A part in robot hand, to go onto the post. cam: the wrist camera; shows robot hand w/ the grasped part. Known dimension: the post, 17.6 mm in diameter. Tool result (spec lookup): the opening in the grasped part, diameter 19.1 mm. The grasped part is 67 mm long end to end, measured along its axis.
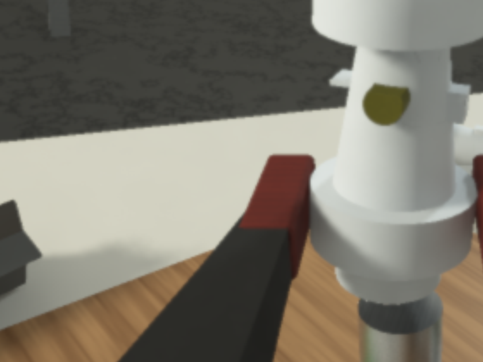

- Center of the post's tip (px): [400, 306]
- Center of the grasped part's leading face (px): [388, 273]
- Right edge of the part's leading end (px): [440, 275]
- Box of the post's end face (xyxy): [357, 280, 442, 334]
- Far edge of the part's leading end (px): [388, 245]
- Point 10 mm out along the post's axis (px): [400, 265]
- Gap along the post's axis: 0.0057 m
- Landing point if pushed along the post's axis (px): [388, 295]
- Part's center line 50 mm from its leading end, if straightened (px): [384, 38]
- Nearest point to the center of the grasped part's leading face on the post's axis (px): [400, 282]

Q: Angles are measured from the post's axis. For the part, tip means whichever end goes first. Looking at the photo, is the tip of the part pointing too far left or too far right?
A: It's pointing too far left.

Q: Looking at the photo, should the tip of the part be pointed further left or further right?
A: It should be pointed further right.

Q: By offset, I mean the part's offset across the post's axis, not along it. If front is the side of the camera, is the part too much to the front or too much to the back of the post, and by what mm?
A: Too much to the back, 3.5 mm.

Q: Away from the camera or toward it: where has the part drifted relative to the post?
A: Away from it

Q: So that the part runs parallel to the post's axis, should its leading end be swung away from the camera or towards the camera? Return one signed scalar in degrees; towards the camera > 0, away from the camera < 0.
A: -1.2

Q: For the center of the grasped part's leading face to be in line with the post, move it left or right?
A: Right
